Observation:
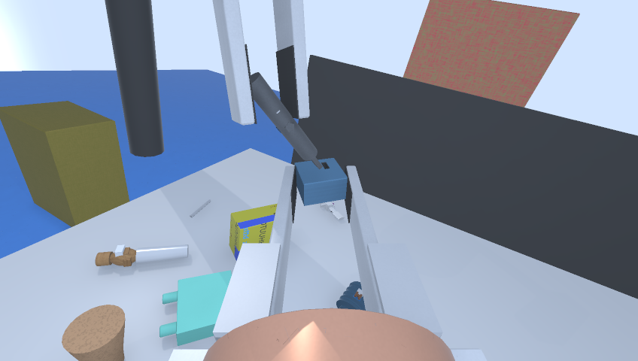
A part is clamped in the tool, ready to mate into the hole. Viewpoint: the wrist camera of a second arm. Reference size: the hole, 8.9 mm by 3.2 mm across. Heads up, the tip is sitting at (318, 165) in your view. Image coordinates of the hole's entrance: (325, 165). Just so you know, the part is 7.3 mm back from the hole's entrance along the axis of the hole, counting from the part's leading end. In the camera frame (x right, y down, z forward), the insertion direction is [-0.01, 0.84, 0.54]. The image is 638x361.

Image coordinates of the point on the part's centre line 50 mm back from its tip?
(272, 107)

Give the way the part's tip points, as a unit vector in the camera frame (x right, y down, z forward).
[0.52, 0.62, 0.59]

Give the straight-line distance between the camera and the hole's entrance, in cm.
18.3 cm

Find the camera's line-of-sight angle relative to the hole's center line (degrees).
60 degrees

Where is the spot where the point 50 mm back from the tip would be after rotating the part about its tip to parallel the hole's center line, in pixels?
(320, 89)

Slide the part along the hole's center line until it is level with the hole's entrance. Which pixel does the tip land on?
(318, 174)

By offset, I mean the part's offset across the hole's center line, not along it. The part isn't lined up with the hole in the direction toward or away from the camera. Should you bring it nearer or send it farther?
Farther

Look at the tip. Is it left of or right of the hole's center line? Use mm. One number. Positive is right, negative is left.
-4.6

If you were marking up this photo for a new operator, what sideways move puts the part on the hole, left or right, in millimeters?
Right, 4.6 mm

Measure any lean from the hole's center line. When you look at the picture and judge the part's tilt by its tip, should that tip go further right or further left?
The tip should go further left.

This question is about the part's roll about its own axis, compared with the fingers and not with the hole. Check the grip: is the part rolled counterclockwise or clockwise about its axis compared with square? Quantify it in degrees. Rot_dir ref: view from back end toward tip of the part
Hard to tell from this view: somewhere between 32 degrees clockwise and 5 degrees counterclockwise. A closer look or another angle would help.

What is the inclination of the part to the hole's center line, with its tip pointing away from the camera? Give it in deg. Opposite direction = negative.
12

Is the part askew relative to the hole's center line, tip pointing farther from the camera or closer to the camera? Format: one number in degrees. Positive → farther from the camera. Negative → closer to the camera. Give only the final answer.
12

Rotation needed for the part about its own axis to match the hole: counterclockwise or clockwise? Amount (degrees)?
Can't tell exactly from this view: probably between 32 degrees clockwise and 5 degrees counterclockwise. I'd look again from closer, or from another side.

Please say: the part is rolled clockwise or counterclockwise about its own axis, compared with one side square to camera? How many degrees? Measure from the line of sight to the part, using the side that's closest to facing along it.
Hard to tell from this view: probably between 6 degrees clockwise and 31 degrees counterclockwise. A closer look or another angle would help.
